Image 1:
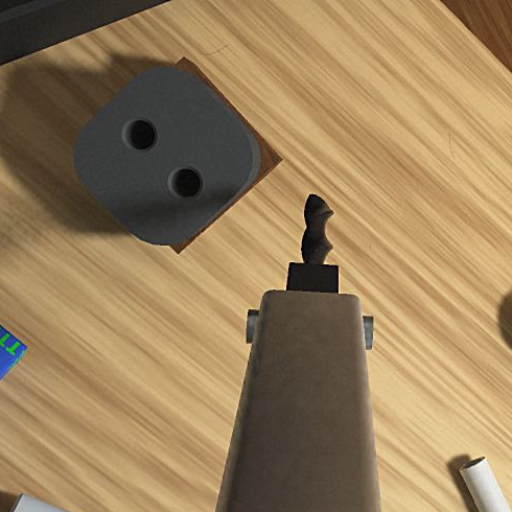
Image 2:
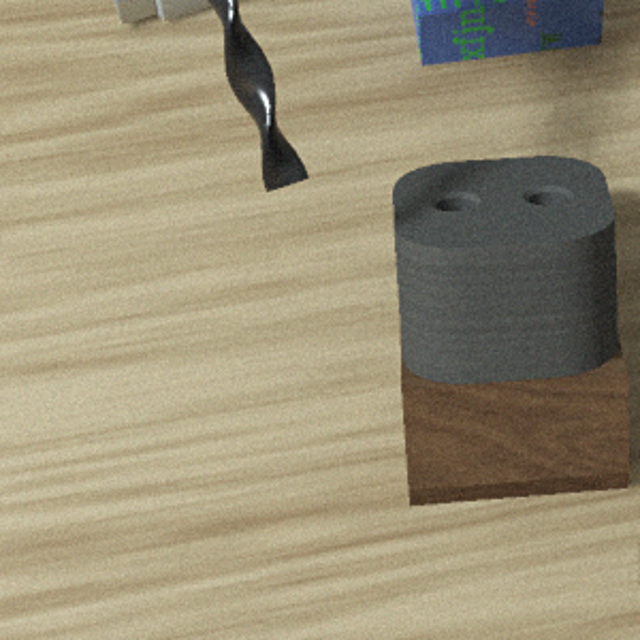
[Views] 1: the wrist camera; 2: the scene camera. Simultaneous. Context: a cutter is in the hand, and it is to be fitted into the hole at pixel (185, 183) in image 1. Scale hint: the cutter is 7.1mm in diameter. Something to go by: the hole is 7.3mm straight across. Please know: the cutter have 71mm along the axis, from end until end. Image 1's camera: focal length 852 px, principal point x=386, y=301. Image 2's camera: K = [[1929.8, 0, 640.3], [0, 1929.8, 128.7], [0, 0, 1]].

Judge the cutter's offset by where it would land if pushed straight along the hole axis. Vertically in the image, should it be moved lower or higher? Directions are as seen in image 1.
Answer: Higher

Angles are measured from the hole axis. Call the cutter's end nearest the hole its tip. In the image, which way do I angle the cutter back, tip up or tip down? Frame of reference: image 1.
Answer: Tip down

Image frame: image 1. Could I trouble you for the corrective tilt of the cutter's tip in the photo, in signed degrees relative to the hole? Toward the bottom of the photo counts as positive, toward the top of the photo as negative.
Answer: +21°

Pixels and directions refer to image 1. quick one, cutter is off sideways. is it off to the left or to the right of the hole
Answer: to the right

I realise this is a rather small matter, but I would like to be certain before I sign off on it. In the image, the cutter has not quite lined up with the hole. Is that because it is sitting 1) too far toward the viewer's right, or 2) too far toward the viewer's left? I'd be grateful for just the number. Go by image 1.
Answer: 1
